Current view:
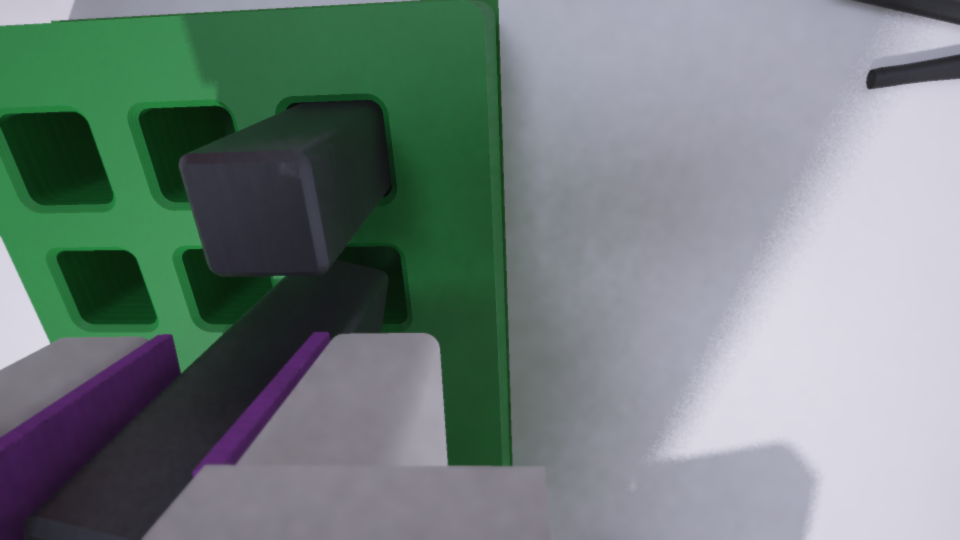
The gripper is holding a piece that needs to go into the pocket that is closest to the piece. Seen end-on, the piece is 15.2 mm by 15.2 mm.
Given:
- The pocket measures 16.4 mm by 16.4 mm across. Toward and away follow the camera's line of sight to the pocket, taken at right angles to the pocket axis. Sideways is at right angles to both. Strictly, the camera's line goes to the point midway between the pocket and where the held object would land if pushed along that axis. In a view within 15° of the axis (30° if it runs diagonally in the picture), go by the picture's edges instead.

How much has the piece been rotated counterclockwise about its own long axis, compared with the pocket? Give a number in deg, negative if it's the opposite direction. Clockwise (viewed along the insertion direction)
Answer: -14
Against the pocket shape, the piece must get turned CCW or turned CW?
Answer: CCW
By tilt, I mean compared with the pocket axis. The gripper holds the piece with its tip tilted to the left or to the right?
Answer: The tip is tilted to the right.
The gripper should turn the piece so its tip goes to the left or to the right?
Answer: So the tip goes to the left.
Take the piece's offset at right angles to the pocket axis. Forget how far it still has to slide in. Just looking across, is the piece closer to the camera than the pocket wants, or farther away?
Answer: farther away
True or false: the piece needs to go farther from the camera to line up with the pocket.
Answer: False
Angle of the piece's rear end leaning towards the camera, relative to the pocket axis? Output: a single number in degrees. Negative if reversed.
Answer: 1
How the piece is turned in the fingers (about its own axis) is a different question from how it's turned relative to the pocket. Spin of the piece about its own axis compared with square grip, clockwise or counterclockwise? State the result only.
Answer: clockwise
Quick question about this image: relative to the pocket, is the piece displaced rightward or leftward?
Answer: It's displaced leftward.
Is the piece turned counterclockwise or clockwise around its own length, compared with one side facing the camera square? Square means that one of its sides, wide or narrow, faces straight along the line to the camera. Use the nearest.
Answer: counterclockwise
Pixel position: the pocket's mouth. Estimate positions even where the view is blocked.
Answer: (359, 289)
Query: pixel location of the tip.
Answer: (344, 297)
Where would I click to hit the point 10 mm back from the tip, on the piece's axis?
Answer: (324, 325)
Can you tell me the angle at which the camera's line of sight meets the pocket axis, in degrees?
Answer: 33
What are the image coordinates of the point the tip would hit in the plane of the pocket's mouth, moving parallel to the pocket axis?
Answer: (349, 289)
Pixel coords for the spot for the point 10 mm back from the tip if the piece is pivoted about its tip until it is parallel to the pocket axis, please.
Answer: (326, 327)
